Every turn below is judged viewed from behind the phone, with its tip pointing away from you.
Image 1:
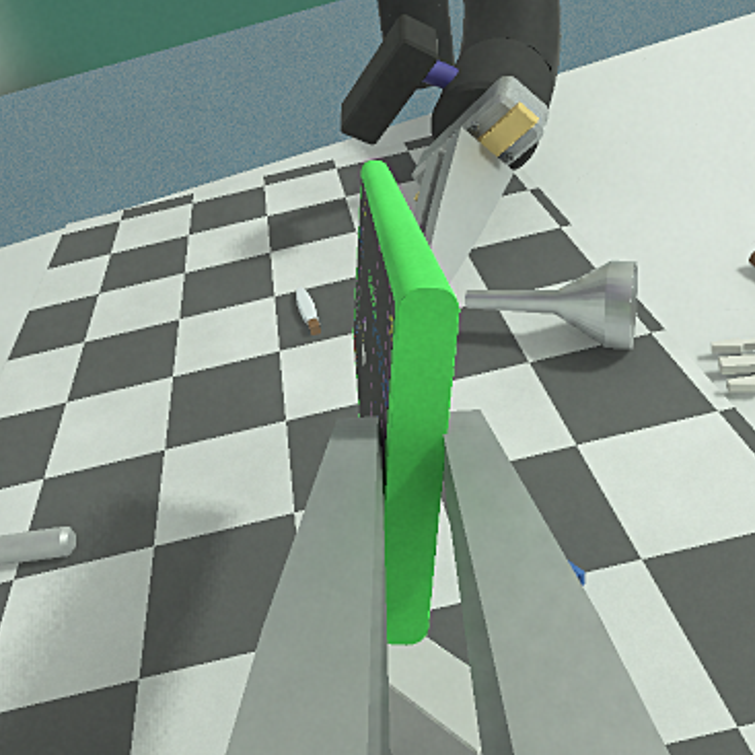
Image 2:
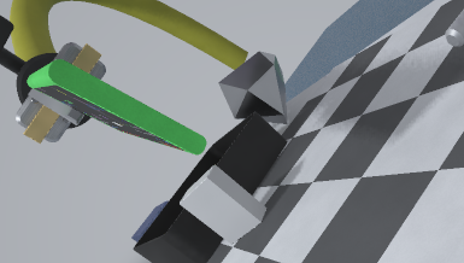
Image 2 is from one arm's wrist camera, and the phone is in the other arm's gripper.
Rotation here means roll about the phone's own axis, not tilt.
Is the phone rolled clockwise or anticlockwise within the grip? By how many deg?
8 degrees clockwise
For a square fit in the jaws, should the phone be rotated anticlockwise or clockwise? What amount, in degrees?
8 degrees anticlockwise
